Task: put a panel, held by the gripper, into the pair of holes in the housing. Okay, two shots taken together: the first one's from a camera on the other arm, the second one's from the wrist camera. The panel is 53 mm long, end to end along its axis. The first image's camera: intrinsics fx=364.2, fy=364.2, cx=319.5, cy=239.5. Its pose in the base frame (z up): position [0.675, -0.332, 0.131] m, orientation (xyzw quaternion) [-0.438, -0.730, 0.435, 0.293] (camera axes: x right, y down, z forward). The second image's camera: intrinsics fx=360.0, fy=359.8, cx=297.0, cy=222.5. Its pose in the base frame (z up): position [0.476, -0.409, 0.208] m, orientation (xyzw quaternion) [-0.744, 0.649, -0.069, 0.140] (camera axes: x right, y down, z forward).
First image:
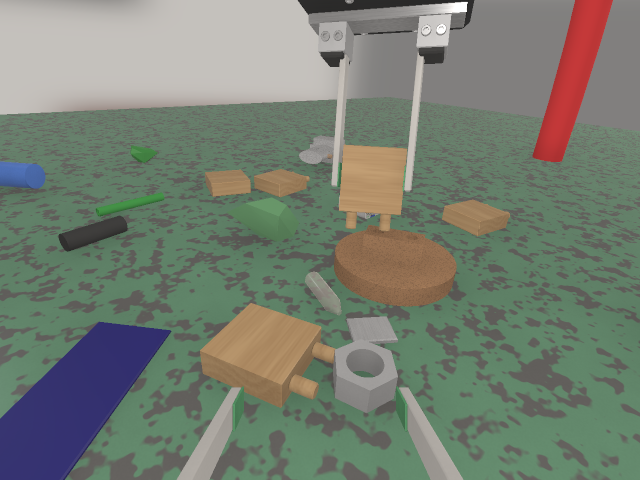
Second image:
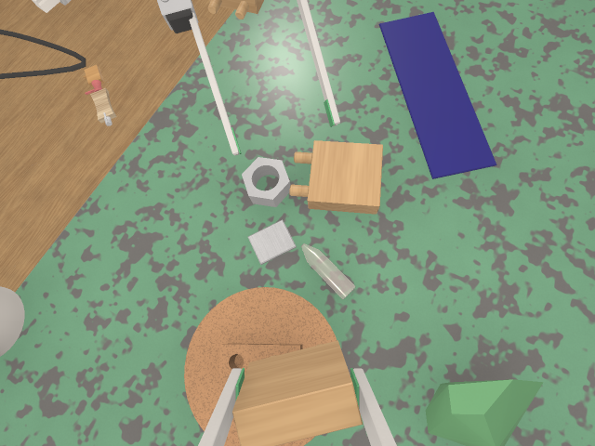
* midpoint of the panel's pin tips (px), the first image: [367, 229]
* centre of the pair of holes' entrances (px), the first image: [394, 234]
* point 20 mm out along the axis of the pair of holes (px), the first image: [399, 205]
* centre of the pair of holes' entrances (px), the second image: [259, 362]
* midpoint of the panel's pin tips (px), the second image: [297, 356]
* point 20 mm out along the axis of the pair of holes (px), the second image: [250, 366]
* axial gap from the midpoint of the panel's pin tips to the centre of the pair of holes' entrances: 1.1 mm
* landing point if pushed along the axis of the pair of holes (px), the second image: [297, 356]
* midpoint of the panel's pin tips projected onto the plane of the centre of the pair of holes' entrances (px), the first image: [367, 231]
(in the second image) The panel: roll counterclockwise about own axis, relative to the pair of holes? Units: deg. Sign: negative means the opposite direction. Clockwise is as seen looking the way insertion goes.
14
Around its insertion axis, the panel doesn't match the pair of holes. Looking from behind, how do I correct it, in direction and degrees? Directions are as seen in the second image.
Clockwise by 14°
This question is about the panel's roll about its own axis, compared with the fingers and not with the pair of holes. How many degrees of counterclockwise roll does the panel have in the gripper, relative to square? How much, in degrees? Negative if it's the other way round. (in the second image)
14
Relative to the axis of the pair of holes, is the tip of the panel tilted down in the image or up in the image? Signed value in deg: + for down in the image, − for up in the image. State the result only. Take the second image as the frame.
-17
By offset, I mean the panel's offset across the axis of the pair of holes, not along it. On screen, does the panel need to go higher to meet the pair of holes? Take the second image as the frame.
No
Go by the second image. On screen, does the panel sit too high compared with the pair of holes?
Yes
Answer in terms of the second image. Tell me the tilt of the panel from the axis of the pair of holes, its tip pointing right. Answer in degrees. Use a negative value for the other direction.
-4
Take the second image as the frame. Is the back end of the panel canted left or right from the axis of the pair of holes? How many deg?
4° right
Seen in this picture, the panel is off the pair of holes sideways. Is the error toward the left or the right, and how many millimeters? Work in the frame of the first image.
Toward the left, 18.1 mm
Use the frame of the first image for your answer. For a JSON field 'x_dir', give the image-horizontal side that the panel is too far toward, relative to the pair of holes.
left
